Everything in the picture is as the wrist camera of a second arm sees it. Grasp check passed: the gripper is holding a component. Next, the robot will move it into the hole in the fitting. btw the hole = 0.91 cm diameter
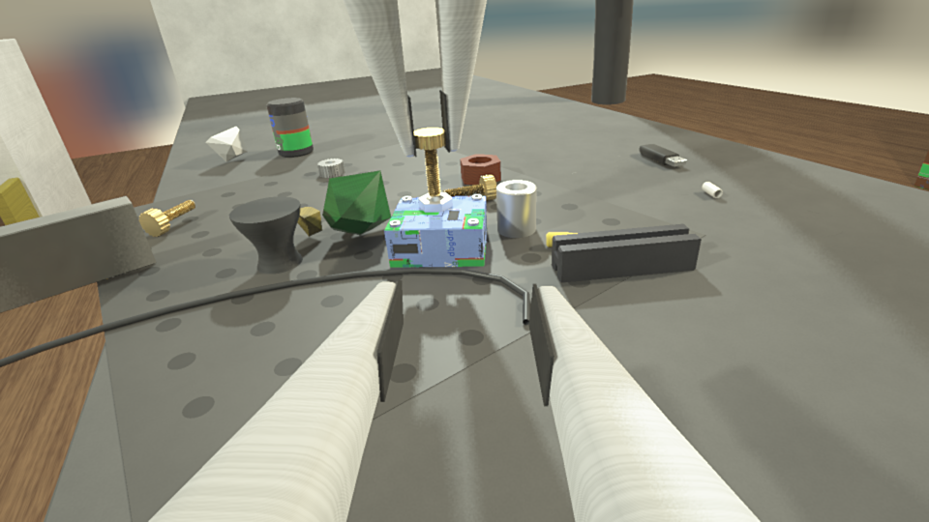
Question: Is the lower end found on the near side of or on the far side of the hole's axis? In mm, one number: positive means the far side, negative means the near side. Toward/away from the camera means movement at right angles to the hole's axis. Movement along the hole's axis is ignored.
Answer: 0

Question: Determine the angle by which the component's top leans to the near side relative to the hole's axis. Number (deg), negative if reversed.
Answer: 0
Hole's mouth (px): x=435, y=198
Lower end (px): x=434, y=194
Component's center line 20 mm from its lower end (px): x=431, y=163
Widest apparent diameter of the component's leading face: 12 px
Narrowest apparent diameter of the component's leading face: 4 px
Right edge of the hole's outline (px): x=442, y=197
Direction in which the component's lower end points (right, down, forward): [0.06, 0.87, 0.48]
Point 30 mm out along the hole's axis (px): x=430, y=151
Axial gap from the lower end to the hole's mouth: 2 mm
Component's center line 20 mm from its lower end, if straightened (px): x=431, y=163
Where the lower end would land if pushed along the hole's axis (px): x=434, y=198
